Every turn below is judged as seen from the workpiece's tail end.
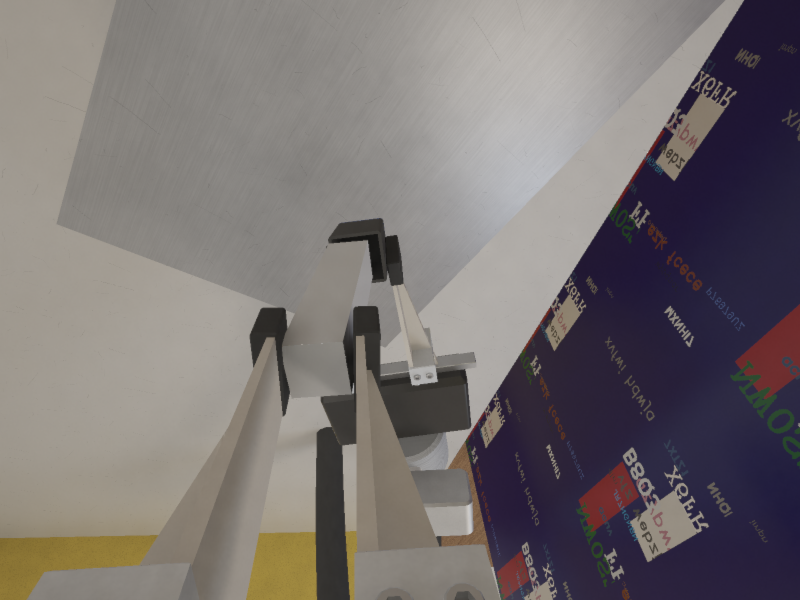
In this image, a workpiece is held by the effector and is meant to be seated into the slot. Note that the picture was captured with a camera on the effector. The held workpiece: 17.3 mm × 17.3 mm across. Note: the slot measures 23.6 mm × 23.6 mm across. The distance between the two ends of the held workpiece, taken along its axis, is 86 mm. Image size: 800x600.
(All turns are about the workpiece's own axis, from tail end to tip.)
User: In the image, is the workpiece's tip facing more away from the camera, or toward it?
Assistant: Away
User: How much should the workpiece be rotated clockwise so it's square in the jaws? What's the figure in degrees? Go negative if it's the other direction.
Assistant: 7
